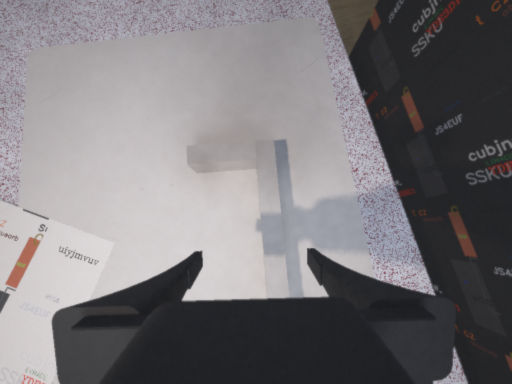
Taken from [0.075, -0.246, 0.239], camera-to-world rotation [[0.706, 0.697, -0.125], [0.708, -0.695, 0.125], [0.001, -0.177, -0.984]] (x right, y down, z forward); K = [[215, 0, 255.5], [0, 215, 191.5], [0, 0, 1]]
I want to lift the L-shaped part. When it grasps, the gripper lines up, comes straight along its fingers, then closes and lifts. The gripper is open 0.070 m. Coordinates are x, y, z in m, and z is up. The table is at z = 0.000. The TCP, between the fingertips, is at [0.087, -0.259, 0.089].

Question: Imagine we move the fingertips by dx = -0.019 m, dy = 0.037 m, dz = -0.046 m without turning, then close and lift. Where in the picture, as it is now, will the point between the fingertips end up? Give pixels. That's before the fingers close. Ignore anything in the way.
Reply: [269, 206]

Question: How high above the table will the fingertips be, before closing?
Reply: 0.042 m

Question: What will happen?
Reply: The fingers miss it, and close on air.

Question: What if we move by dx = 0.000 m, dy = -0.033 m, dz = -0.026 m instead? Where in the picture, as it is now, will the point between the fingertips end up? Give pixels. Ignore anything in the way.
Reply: [224, 284]
